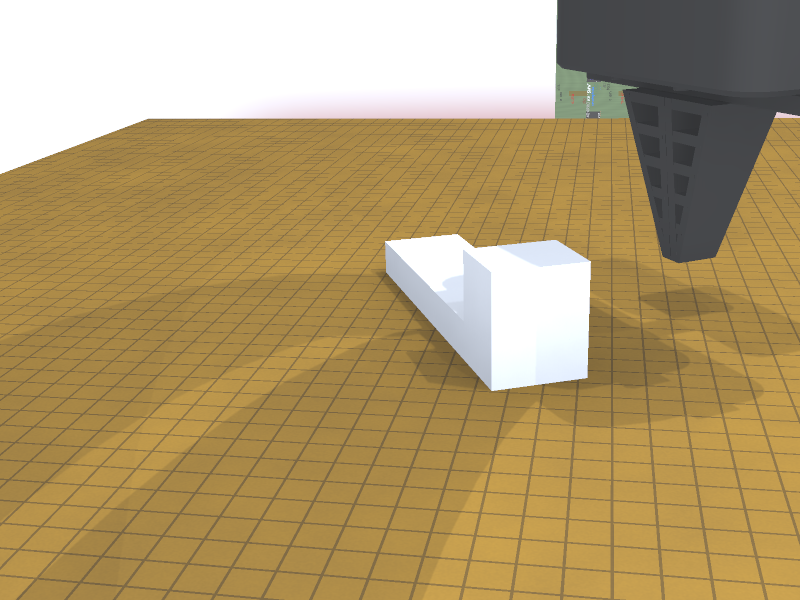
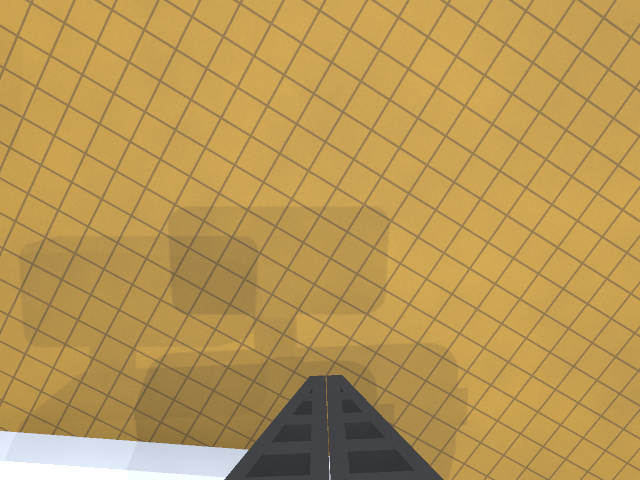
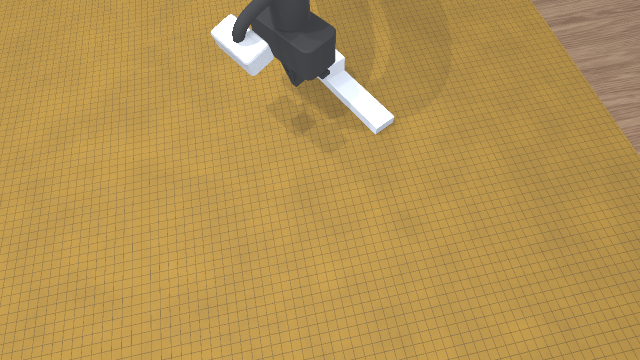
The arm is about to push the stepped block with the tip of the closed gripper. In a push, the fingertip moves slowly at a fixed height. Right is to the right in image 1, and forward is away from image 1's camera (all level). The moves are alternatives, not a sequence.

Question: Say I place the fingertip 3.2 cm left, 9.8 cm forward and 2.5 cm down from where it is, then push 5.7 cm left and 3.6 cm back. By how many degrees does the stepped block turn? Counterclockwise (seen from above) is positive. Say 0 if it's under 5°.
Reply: 24

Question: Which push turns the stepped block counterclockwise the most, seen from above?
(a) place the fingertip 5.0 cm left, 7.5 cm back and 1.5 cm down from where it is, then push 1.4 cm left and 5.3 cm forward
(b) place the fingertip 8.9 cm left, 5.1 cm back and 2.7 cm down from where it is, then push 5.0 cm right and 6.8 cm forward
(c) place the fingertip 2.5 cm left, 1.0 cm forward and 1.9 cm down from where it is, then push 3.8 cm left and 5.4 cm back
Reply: (b)

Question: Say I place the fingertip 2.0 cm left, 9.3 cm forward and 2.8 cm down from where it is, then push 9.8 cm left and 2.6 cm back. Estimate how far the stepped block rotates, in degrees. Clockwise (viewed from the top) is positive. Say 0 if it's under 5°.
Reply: -38

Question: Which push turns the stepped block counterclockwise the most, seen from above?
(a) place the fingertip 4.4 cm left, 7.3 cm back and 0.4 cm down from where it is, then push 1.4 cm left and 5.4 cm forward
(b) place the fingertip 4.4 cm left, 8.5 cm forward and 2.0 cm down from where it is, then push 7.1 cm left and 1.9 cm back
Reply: (b)

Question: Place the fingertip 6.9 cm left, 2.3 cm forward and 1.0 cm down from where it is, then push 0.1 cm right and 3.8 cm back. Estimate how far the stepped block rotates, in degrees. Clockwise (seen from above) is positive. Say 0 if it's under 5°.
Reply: 0

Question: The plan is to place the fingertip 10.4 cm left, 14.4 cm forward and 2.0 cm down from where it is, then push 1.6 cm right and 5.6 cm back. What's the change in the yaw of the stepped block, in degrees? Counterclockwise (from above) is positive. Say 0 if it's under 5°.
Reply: 0

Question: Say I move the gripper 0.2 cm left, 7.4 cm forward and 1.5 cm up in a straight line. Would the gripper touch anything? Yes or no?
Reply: No

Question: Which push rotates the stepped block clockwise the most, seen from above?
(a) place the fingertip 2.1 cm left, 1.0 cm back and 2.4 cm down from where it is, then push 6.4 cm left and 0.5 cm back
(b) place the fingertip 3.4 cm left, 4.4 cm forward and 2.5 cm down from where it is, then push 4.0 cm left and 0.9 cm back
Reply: (a)

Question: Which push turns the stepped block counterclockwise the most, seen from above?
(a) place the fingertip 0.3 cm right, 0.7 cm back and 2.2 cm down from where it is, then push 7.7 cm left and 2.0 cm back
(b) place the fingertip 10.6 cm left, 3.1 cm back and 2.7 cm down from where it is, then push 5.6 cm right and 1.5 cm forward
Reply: (b)
